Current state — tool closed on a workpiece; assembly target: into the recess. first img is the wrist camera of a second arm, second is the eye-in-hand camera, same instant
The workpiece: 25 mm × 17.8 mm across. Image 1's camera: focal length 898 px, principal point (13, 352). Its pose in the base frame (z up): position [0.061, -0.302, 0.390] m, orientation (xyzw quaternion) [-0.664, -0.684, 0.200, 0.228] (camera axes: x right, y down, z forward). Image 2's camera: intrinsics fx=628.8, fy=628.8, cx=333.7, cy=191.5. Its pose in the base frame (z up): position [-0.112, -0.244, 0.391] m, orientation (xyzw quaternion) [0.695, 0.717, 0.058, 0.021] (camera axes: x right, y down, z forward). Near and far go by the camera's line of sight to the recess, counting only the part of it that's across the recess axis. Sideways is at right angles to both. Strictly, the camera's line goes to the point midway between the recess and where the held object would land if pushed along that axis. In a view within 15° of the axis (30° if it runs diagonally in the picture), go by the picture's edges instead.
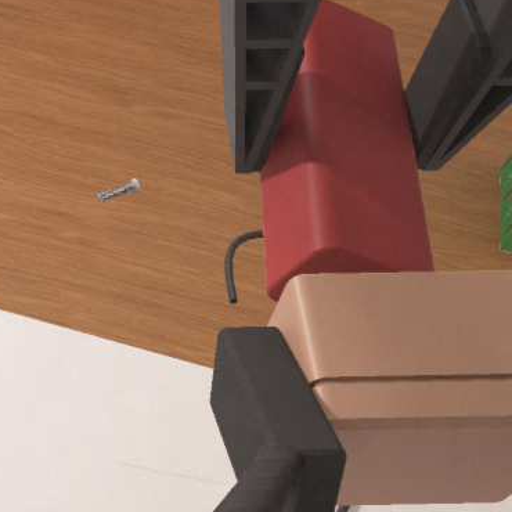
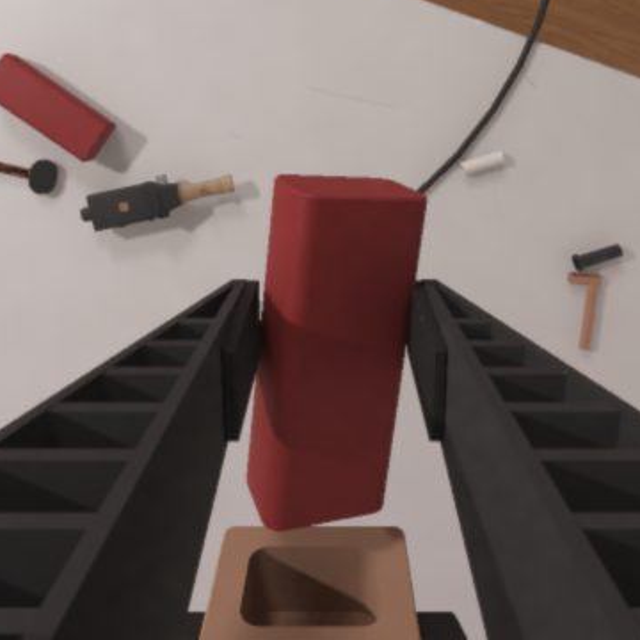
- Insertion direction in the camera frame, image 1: [0.02, 0.87, -0.50]
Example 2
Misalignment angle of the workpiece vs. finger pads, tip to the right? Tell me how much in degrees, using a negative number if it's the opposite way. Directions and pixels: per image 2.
-6.4
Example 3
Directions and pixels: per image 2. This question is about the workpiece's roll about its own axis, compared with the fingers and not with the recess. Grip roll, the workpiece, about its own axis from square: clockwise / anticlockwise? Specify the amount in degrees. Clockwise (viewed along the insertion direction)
Anticlockwise, 22.1 degrees
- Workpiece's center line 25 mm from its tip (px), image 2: (327, 378)
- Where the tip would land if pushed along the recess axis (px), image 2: (314, 546)
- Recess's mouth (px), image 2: (312, 583)
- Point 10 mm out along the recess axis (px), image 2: (311, 537)
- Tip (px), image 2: (313, 492)
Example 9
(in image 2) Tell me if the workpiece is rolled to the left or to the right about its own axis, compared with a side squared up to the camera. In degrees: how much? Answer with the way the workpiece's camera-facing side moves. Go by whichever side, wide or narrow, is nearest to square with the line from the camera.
Right, 24.8 degrees
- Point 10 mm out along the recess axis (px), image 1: (371, 274)
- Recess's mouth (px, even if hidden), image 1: (385, 326)
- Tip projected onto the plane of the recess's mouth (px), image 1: (366, 355)
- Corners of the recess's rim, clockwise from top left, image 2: (250, 546), (376, 546), (383, 626), (237, 626)
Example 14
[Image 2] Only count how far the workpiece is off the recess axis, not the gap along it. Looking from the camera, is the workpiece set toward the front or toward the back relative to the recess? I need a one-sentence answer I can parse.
It is set toward the back.
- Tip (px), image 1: (350, 292)
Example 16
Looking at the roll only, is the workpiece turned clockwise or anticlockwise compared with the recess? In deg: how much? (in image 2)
Anticlockwise, 22.1 degrees
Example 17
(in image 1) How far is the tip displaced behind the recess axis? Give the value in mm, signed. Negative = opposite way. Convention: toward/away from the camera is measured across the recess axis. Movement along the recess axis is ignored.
8.4
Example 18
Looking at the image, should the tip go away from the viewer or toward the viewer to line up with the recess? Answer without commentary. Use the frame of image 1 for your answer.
Toward
